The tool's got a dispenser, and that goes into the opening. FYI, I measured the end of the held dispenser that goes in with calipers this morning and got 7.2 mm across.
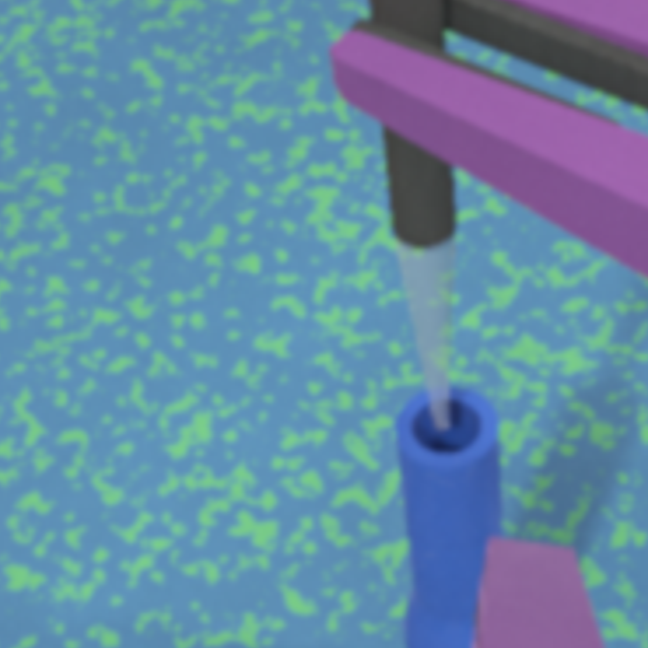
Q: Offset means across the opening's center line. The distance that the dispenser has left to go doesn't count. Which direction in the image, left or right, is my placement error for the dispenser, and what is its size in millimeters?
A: Left, 0.8 mm

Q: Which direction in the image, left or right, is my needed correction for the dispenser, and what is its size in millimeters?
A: Right, 0.8 mm
